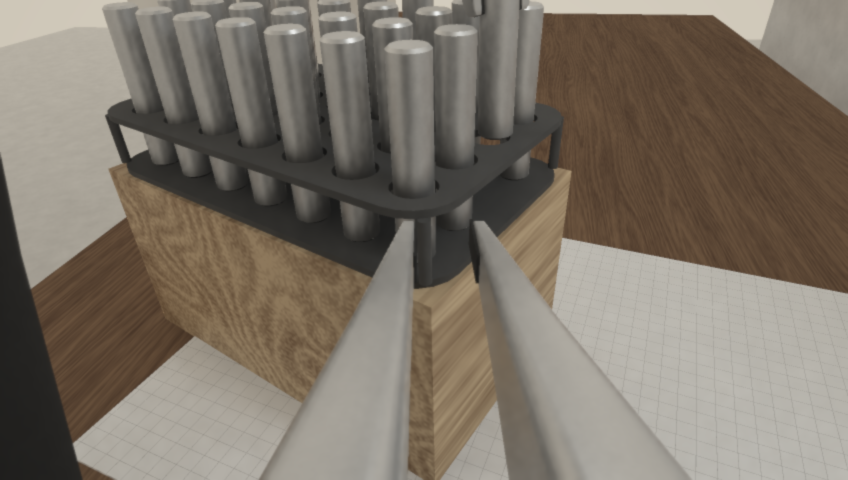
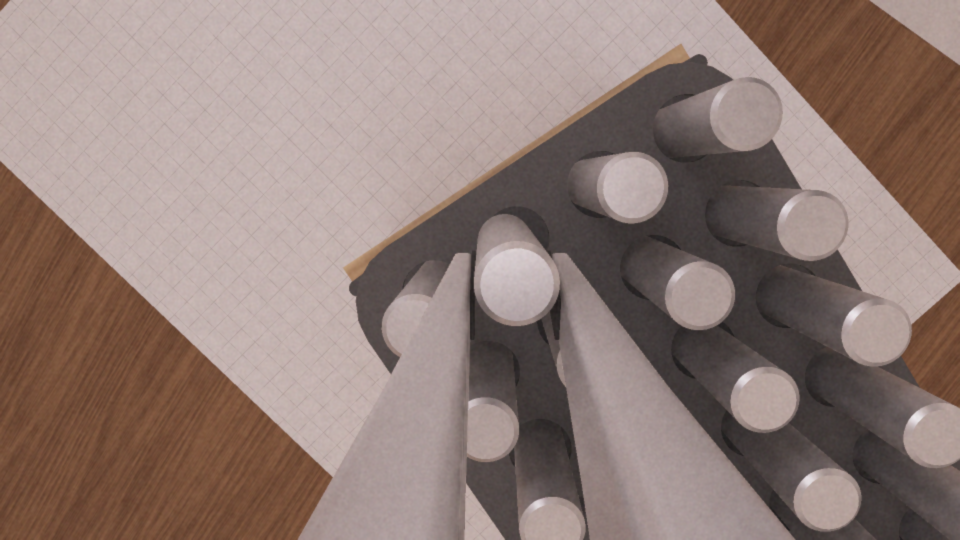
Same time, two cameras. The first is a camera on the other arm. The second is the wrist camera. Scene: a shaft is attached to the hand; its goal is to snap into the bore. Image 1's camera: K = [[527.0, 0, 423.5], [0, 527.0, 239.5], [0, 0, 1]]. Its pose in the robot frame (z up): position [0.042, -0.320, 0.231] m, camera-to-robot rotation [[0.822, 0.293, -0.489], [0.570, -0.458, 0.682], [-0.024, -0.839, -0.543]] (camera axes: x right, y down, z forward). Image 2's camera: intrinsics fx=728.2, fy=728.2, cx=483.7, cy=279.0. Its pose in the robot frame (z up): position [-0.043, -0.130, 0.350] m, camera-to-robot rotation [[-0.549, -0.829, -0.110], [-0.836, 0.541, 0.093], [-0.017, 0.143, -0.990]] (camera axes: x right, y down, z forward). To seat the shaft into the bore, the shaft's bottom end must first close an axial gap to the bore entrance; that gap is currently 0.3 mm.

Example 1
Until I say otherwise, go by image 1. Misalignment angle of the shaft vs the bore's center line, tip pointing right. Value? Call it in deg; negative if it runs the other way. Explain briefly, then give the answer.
Tip at (495,134)
50 mm back along its center line: (499,13)
If it were straight, that would be at (501,13)
The difference has a component of 2.4 px left
At about 2.58 px/mm, that's 2.4 / 2.58 = 0.9 mm
Its back end leans asin(0.9 / 50) = 1° that way, so its tip points right
Answer: 1
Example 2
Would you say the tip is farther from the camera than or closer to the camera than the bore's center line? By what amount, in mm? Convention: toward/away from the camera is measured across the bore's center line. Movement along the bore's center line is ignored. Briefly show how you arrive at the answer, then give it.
Tip at (495,134), bore at (488,136)
Gap along the axis ≈ 0.3 mm
Pushed straight in, it lands at (495,135)
Its miss has a component of 1.7 px farther from the camera
Scale that way ≈ 0.86 px/mm
Offset = 1.7 / 0.86 = 2.0 mm
Answer: farther, 2.0 mm
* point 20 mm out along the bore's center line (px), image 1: (490,91)
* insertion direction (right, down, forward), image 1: [0.02, 0.84, 0.54]
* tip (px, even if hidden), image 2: (504,240)
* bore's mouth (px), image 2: (516,239)
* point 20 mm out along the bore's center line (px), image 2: (518,246)
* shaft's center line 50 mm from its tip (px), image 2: (510,263)
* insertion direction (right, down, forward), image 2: [0.02, -0.14, 0.99]
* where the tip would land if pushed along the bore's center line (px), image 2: (504,240)
